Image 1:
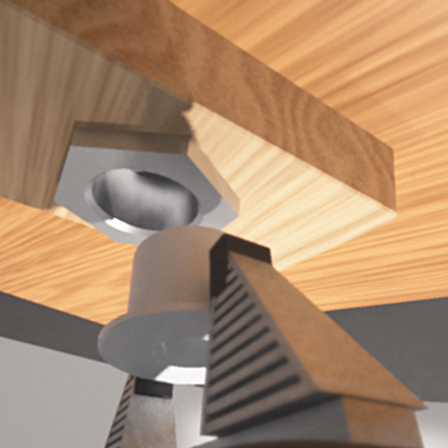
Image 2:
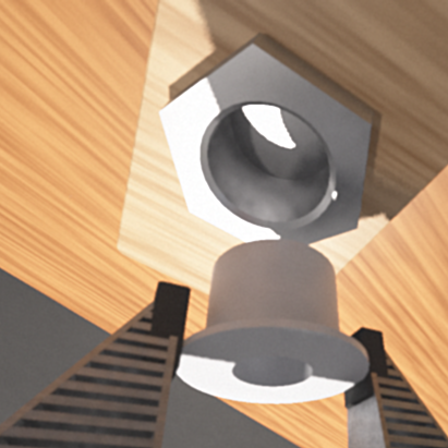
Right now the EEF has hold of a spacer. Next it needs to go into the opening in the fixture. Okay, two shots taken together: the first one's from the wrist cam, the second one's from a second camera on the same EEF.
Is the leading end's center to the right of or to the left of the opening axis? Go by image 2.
right

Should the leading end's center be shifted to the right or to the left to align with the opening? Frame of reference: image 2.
left

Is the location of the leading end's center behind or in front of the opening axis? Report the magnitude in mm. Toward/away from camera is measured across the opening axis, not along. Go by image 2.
behind, 16.8 mm

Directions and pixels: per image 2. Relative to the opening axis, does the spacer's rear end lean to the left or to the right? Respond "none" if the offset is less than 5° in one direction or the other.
right

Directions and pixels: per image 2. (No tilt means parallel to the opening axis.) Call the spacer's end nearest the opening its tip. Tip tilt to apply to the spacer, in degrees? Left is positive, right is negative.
-13°

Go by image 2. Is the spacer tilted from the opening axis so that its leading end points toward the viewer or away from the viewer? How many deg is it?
toward, 2°

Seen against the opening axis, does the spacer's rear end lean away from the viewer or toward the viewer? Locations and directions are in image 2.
away
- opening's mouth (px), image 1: (145, 208)
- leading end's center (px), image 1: (192, 266)
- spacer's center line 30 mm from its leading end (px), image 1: (191, 352)
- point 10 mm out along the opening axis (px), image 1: (140, 233)
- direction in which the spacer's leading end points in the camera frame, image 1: [0.00, -0.87, 0.49]
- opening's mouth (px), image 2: (266, 175)
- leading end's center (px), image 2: (273, 280)
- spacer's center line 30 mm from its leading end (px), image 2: (272, 370)
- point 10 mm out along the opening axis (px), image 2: (257, 195)
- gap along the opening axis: 24.0 mm
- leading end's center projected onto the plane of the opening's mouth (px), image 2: (290, 229)
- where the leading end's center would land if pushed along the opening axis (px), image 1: (200, 202)
